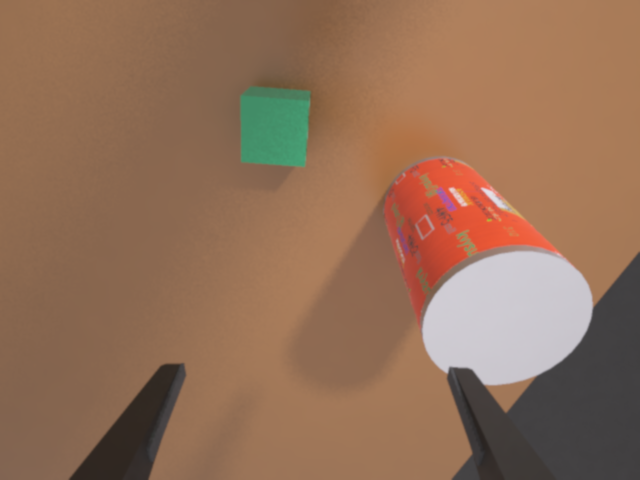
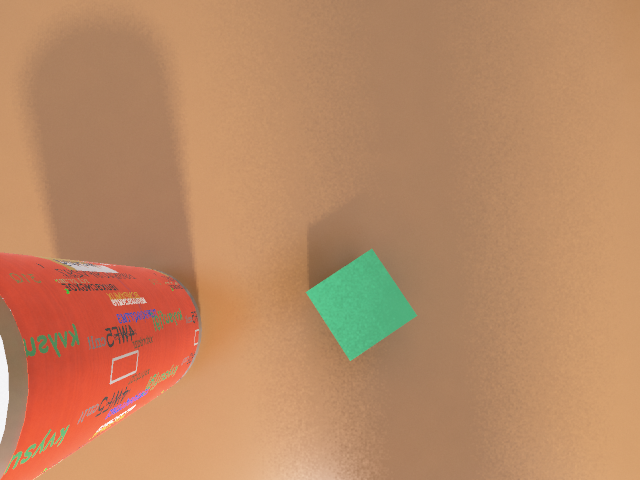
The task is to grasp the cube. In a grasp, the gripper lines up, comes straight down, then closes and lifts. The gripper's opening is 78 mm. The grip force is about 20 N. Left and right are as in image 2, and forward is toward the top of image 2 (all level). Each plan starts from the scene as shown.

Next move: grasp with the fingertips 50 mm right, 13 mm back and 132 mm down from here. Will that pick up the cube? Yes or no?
Yes

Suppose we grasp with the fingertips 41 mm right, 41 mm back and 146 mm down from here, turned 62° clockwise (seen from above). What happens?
It slips out as the fingers close.

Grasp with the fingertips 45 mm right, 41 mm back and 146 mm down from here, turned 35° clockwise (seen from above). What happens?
It slips out as the fingers close.

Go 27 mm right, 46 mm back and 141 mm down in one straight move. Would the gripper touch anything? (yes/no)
yes

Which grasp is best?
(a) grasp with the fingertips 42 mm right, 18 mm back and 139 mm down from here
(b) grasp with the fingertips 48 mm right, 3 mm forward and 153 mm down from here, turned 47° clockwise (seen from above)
(a)

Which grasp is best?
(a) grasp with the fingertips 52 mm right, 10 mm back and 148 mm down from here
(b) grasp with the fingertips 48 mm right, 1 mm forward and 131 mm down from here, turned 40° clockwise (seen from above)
(a)

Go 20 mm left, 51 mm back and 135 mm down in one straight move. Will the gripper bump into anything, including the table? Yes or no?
Yes
